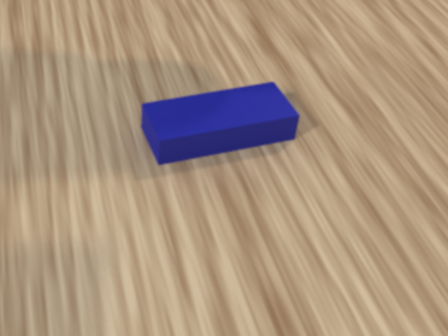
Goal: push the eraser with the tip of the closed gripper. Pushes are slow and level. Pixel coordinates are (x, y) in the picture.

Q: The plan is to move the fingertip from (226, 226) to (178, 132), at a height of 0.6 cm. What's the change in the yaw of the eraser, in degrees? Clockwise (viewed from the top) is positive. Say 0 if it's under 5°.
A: 28
